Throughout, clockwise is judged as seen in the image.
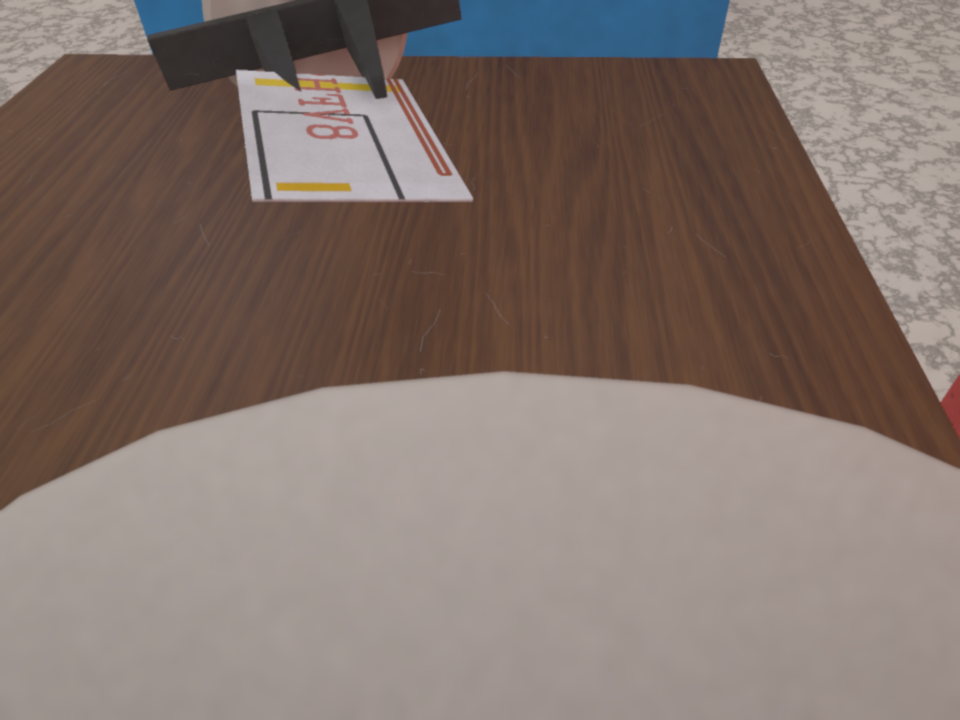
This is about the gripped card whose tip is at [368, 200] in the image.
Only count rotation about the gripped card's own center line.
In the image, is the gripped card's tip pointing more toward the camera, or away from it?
toward

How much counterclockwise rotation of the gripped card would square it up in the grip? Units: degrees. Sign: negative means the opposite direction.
17

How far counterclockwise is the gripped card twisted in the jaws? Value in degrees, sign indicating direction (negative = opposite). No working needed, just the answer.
-17
